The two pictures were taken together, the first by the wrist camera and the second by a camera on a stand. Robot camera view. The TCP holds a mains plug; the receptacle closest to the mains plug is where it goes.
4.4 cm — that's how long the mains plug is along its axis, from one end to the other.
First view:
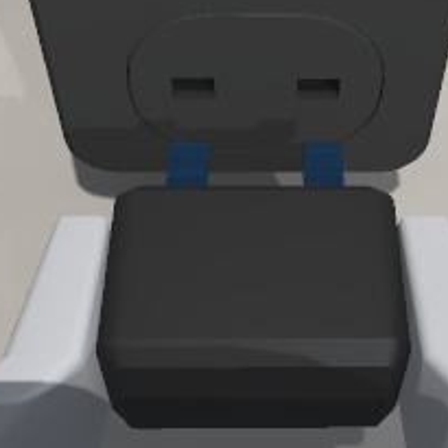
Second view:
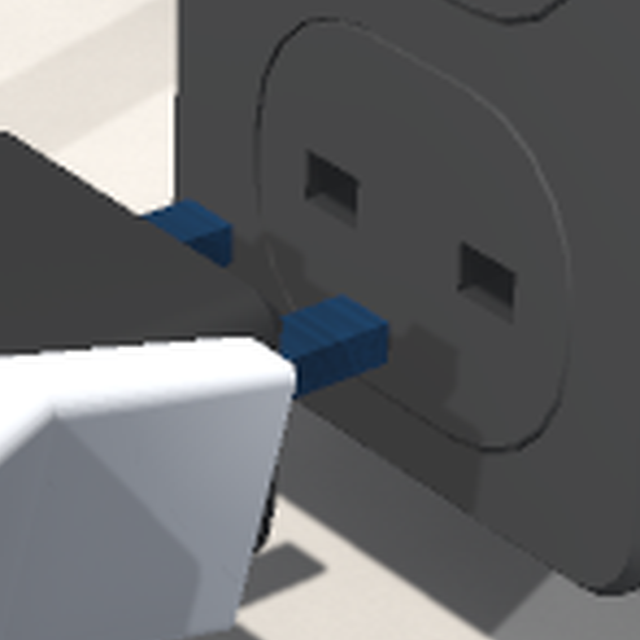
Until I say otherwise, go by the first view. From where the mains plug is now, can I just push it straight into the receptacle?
Yes. It's lined up and straight, so guide it straight in.
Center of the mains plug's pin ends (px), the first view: (255, 147)
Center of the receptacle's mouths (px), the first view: (255, 88)
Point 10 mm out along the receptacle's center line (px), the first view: (255, 132)
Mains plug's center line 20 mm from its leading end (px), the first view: (255, 250)
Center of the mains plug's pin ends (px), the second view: (291, 277)
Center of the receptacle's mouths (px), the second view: (407, 235)
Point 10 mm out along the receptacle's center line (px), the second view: (319, 266)
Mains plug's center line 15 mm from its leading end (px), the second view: (151, 327)
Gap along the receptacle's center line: 13.2 mm
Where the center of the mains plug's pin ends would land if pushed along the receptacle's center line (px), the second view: (408, 235)
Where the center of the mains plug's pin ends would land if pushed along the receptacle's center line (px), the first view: (256, 88)
